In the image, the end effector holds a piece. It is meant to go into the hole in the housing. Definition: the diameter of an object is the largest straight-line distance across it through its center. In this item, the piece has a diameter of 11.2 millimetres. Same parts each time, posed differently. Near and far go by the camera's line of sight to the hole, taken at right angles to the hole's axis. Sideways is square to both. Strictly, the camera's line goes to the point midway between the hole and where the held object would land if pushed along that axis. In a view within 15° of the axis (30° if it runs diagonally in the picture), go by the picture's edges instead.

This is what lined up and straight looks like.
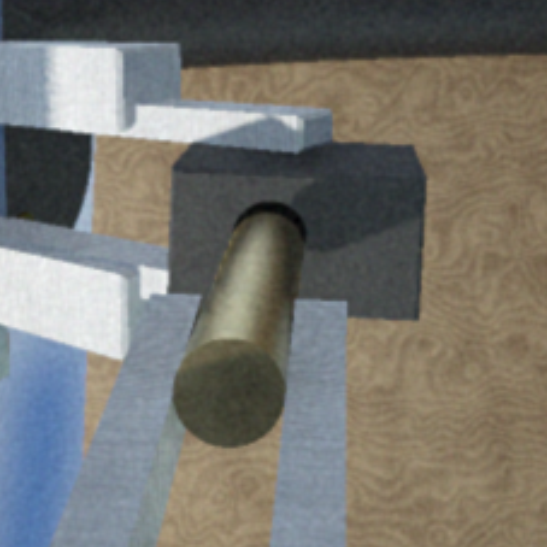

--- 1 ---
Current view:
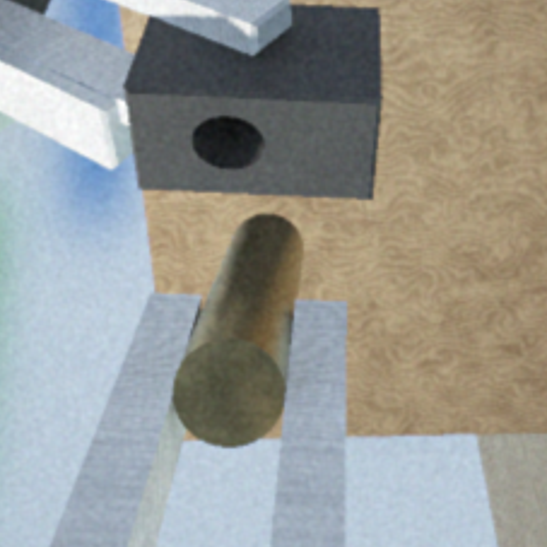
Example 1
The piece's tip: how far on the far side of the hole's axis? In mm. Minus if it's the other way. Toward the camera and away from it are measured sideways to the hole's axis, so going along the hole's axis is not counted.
5.1
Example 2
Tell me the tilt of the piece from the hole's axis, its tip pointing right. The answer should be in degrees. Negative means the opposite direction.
4
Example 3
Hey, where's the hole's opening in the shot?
(228, 143)
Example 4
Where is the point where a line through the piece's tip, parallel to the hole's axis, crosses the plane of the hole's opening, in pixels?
(275, 172)

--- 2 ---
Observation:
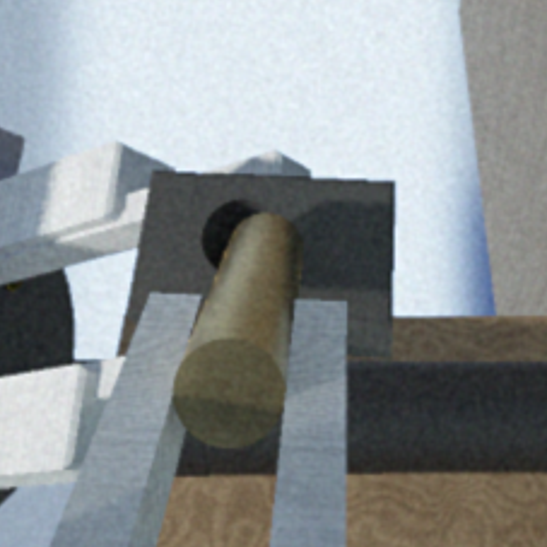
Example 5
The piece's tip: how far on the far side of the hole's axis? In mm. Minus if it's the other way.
-5.0
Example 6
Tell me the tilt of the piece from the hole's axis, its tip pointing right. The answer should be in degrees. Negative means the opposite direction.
13
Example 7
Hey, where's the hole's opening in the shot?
(239, 236)
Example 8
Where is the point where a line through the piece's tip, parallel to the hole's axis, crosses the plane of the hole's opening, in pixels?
(269, 255)

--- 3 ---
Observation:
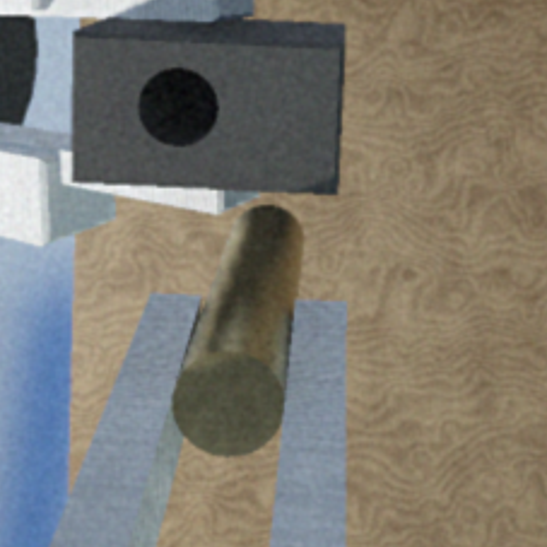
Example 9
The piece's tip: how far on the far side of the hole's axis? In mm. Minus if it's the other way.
12.8
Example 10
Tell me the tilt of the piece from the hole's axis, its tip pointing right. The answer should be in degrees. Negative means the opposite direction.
0
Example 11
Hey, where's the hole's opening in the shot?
(178, 107)
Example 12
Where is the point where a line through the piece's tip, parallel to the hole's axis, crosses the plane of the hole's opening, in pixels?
(267, 239)

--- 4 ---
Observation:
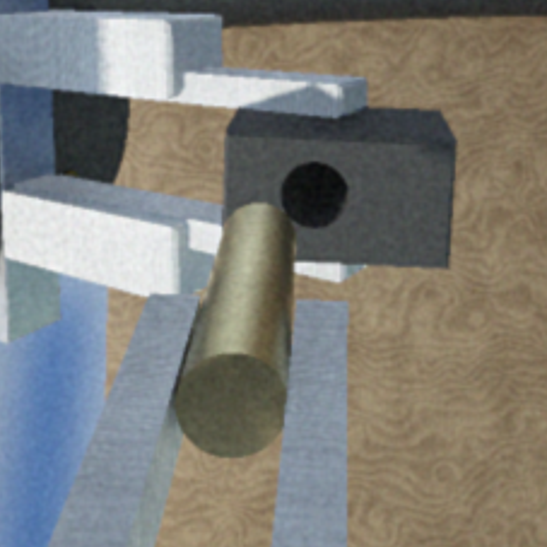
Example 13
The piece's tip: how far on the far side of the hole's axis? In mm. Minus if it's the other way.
1.7
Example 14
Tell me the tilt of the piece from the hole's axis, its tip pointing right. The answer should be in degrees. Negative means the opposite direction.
-2
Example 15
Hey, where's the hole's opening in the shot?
(314, 195)
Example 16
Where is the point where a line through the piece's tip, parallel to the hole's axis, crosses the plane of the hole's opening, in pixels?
(270, 197)

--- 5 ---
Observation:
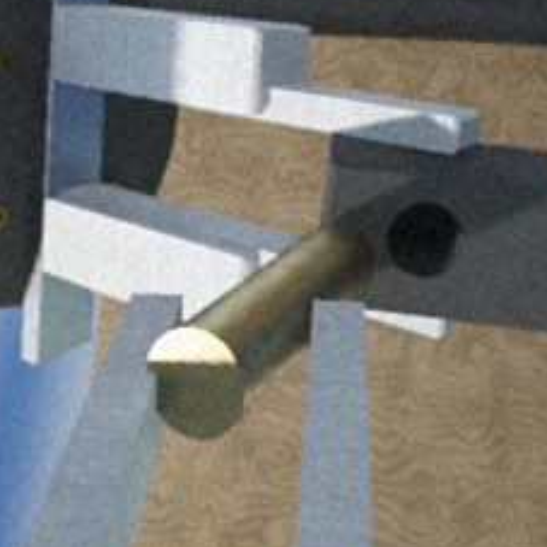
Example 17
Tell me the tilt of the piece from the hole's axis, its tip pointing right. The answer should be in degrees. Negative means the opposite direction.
19
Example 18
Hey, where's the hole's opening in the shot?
(425, 240)
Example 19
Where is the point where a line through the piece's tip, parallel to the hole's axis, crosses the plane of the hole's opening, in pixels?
(339, 247)

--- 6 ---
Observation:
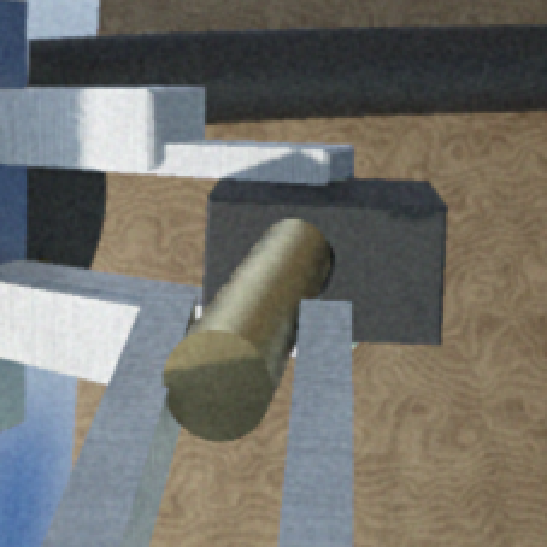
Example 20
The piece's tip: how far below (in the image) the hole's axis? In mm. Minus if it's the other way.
-4.9
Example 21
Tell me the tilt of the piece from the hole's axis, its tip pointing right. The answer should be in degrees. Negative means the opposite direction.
8
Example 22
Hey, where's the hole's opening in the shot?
(299, 265)
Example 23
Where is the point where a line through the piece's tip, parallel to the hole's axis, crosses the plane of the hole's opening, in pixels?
(296, 235)

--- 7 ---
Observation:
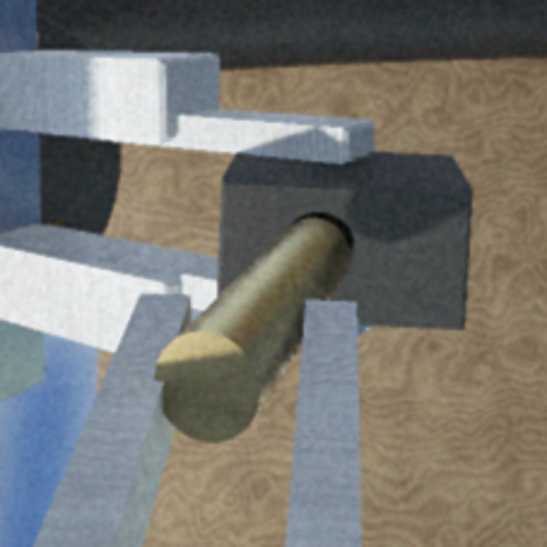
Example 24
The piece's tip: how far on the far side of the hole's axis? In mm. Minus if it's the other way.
-1.7
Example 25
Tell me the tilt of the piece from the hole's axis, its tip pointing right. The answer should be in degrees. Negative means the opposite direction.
13
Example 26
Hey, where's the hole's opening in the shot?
(318, 248)
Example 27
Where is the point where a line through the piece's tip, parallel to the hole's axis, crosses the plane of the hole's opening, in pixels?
(315, 238)
